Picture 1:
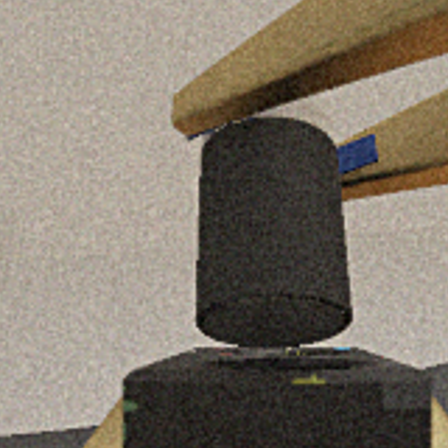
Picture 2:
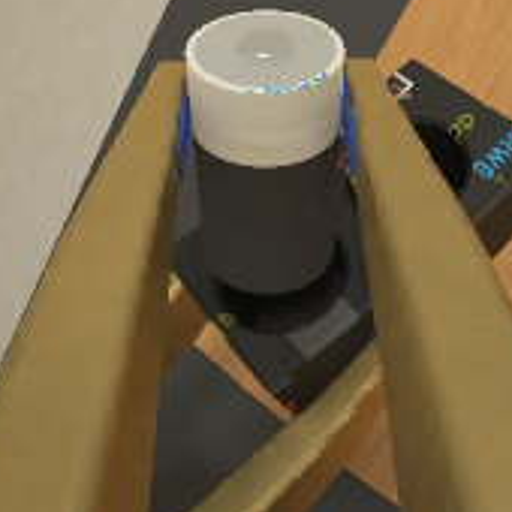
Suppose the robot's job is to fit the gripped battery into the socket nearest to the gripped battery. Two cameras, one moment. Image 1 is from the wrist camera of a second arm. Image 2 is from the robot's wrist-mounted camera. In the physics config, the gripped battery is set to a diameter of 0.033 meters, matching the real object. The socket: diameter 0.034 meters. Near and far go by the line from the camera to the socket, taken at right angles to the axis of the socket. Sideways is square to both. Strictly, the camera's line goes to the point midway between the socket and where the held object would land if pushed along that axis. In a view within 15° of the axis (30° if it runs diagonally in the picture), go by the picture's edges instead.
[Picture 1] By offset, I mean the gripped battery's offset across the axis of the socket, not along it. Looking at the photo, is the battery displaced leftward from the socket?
Yes
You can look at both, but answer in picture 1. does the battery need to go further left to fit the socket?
no
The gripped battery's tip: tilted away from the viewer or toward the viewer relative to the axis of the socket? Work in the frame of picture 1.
toward
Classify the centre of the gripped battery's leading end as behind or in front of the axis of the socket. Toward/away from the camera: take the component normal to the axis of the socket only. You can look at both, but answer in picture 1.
behind
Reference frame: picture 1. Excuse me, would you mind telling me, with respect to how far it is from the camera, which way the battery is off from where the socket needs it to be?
Too far from the camera
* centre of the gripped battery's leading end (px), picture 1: (274, 325)
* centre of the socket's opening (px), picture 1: (292, 363)
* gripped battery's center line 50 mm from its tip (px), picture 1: (268, 132)
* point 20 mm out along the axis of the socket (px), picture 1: (291, 267)
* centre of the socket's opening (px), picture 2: (280, 272)
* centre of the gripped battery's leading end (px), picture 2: (268, 246)
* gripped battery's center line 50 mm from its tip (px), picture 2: (265, 90)
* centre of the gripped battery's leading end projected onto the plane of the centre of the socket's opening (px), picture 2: (277, 259)
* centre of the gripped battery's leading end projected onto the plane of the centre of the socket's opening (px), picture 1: (274, 363)
